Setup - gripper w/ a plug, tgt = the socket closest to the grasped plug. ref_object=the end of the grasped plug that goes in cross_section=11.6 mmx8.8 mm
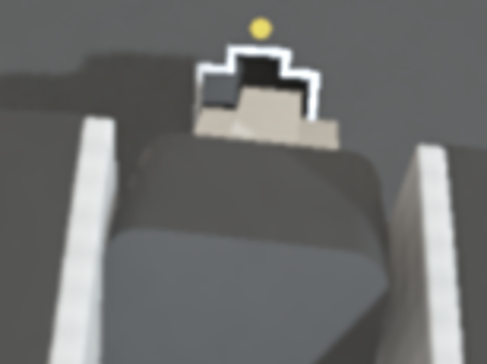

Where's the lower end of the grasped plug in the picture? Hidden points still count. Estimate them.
(266, 149)
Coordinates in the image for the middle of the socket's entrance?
(255, 104)
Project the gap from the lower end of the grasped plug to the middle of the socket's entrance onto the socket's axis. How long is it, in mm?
Can't tell exactly from nearly end-on: about 12 to 24 mm. A side view would settle it.
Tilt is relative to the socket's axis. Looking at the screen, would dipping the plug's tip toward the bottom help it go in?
Yes
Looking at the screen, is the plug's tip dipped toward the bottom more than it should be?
No
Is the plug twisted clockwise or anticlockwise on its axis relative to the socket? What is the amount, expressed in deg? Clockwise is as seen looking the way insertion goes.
1° clockwise
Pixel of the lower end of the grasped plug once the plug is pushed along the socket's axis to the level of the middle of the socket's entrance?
(256, 97)
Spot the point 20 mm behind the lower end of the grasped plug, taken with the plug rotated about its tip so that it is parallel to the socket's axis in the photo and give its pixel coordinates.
(280, 225)
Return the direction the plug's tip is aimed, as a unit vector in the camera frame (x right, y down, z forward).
[0.13, -0.49, 0.86]
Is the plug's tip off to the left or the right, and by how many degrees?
The right, 5°
